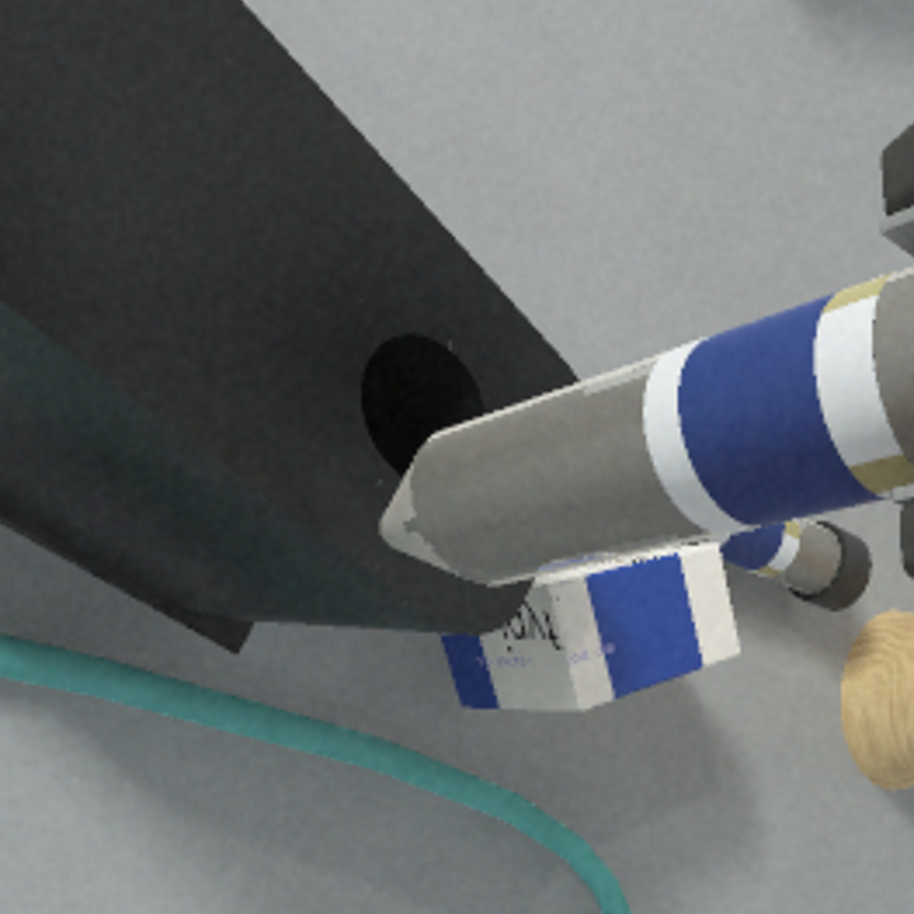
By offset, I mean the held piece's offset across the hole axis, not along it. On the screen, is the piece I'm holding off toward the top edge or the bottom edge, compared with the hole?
bottom

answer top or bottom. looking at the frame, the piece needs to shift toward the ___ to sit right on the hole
top

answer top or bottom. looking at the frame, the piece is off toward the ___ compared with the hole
bottom

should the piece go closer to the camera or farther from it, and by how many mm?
farther from the camera, 12.8 mm

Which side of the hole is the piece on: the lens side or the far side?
the lens side

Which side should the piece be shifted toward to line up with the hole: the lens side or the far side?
the far side

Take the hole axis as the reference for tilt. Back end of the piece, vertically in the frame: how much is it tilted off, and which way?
9.3°, up

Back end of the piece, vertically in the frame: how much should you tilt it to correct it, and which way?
9.3°, down

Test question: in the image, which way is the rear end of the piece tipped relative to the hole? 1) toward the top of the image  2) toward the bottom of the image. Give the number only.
1
